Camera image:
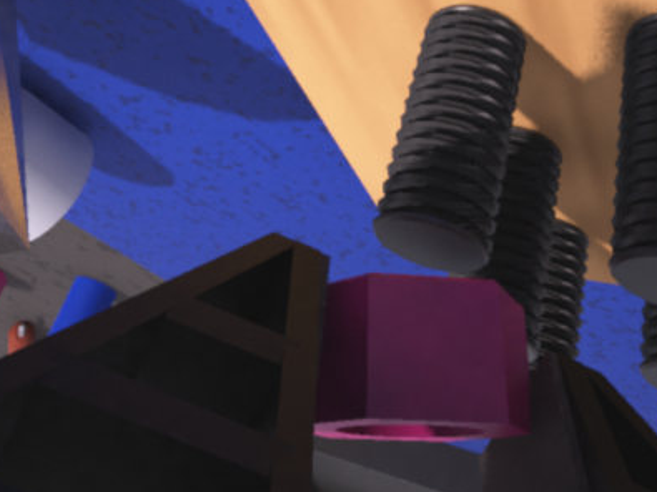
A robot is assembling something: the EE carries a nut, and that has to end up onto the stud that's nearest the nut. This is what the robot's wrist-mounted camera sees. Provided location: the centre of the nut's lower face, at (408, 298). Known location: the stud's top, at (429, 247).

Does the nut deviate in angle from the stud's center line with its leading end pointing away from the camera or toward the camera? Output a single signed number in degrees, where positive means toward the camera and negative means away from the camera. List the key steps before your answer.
If it were straight, the nut would be seen about 73° from end-on
It's seen about 79° from end-on
Its back end leans 79 - 73 = 6° away from the camera, so its leading end points toward the camera
=> 6
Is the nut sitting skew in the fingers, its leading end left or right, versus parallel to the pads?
Left
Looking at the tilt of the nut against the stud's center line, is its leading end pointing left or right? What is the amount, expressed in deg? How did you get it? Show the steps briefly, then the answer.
Leading end at (408, 298)
10 mm back along its center line: (411, 457)
If it were straight, that would be at (374, 448)
The difference has a component of 38.1 px right
At about 14.76 px/mm, that's 38.1 / 14.76 = 2.6 mm
Its back end leans asin(2.6 / 10) = 15° that way, so its leading end points left
=> Left, 15°
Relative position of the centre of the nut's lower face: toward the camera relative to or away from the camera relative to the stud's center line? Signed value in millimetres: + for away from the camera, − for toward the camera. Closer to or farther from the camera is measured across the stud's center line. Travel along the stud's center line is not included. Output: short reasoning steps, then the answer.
Leading end at (408, 298), stud at (429, 247)
Gap along the axis ≈ 4.3 mm
Pushed straight on, it lands at (421, 242)
Its miss has a component of 2.0 px toward the camera
Scale that way ≈ 4.63 px/mm
Offset = 2.0 / 4.63 = 0.4 mm
=> -0.4
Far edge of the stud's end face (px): (424, 267)
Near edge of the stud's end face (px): (434, 224)
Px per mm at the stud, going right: 12.6
